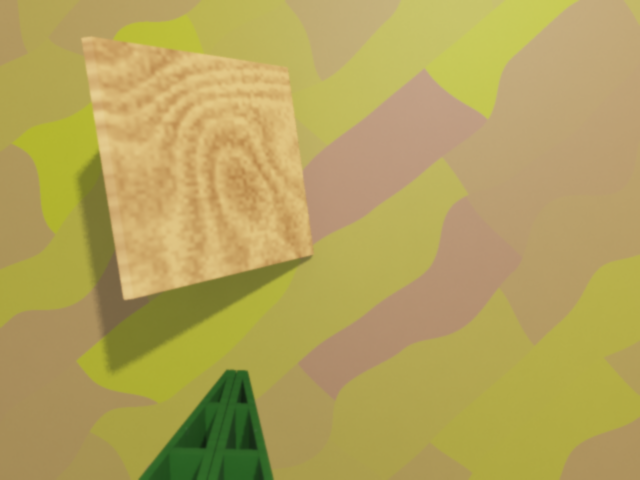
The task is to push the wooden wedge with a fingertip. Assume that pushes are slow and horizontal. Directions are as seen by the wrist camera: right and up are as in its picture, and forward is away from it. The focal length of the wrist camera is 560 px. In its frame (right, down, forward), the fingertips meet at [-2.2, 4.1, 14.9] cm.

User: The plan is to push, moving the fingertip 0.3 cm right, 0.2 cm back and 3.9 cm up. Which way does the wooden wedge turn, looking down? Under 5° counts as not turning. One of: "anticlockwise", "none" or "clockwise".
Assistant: anticlockwise
